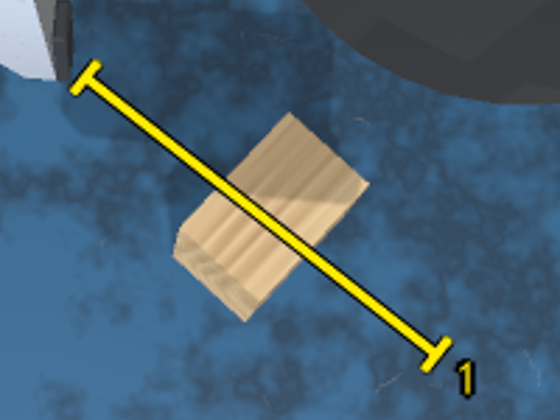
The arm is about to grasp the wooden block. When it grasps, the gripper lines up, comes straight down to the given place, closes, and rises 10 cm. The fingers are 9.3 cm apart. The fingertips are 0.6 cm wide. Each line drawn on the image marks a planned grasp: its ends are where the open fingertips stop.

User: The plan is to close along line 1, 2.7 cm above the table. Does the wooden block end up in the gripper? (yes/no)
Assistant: yes
